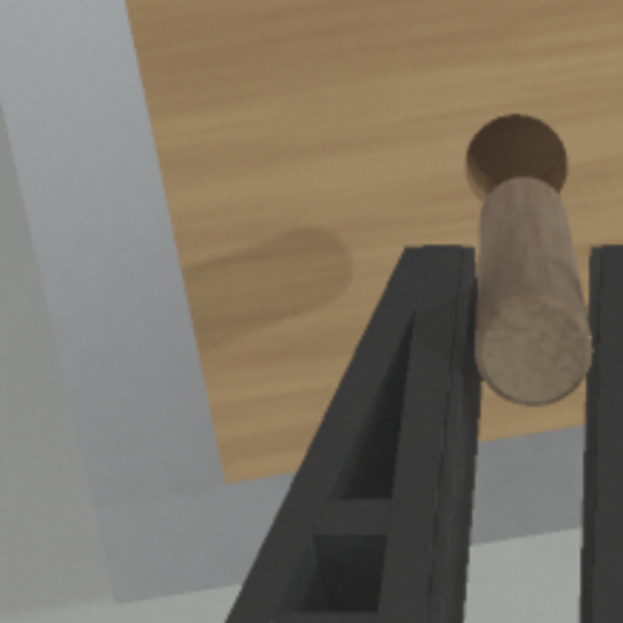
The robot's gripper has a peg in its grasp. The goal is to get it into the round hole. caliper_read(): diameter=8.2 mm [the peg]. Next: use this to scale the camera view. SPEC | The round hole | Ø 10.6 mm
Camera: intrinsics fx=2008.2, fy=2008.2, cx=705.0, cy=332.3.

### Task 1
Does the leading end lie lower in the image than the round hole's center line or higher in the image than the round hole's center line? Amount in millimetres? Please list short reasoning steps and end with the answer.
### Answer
Leading end at (523, 219), round hole at (516, 165)
Gap along the axis ≈ 17.5 mm
Pushed straight in, it lands at (521, 189)
Its miss has a component of 23.8 px down in the image
Scale that way ≈ 9.63 px/mm
Offset = 23.8 / 9.63 = 2.5 mm
So: lower, 2.5 mm
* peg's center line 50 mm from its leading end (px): (533, 345)
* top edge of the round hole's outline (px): (515, 114)
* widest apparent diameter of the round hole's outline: 103 px
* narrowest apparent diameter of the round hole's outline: 101 px
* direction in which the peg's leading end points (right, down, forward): [-0.10, -0.23, 0.97]
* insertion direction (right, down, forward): [-0.10, -0.23, 0.97]
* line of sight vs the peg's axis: 10°
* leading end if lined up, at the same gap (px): (518, 193)
